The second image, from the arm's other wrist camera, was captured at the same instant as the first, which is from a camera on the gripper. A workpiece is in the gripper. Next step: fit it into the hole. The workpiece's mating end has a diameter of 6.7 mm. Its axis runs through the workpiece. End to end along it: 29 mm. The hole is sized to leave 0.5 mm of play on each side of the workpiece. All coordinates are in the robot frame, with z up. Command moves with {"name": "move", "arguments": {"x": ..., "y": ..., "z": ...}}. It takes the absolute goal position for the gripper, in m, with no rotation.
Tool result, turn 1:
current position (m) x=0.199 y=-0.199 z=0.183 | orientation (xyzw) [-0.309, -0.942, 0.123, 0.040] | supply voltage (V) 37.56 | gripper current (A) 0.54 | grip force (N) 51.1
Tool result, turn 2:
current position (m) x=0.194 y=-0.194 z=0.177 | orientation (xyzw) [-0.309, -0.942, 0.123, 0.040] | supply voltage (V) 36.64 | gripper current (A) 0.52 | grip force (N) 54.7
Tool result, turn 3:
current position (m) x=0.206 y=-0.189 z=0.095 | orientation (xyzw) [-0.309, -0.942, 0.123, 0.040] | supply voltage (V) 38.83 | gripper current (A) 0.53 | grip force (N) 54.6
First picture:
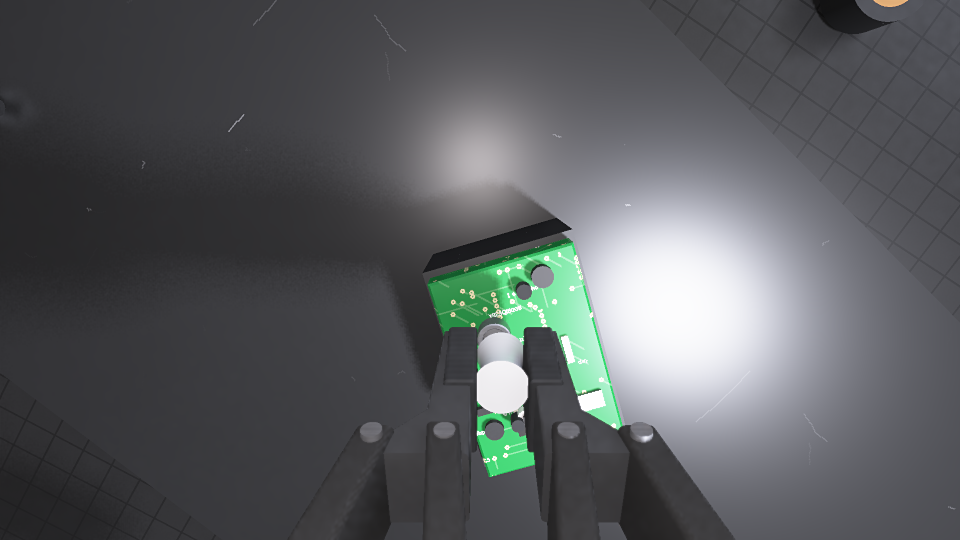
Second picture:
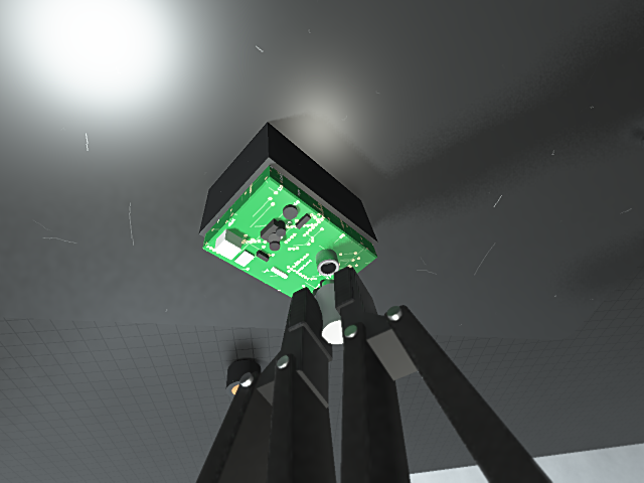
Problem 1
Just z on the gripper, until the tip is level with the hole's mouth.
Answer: {"name": "move", "arguments": {"x": 0.206, "y": -0.189, "z": 0.086}}

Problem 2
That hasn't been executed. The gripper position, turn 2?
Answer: x=0.194 y=-0.194 z=0.177

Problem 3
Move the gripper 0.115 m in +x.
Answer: {"name": "move", "arguments": {"x": 0.321, "y": -0.189, "z": 0.095}}
